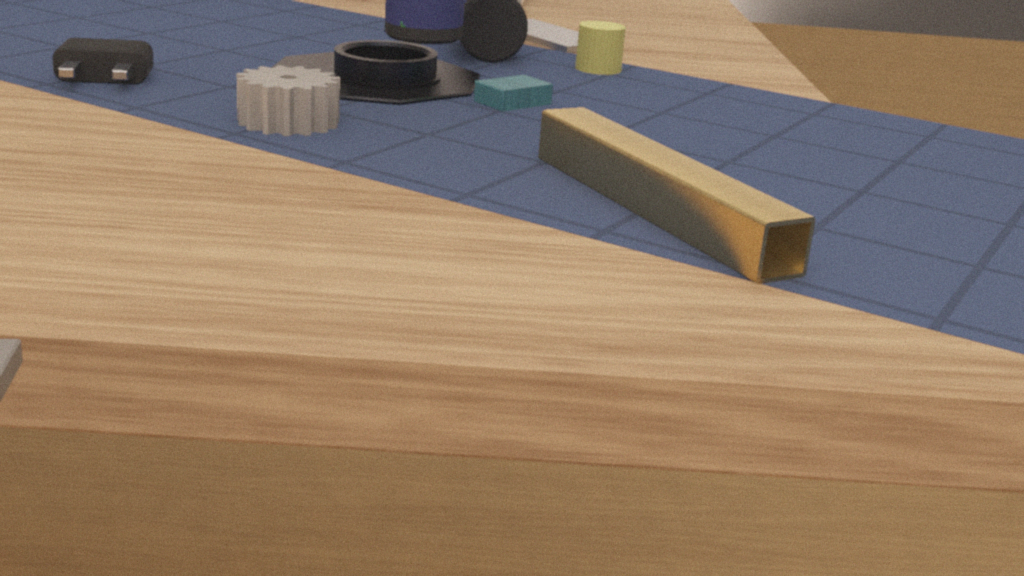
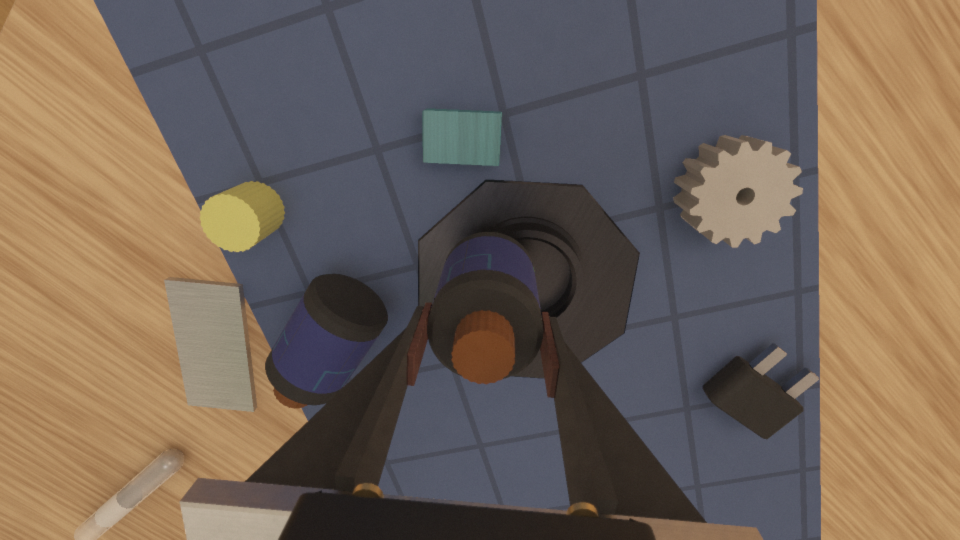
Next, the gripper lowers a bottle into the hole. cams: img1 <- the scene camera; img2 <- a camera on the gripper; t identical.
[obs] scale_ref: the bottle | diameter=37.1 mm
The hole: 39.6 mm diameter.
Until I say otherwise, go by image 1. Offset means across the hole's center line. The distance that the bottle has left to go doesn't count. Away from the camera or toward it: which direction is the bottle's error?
Away from the camera.
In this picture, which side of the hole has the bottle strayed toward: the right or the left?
It has strayed toward the right.
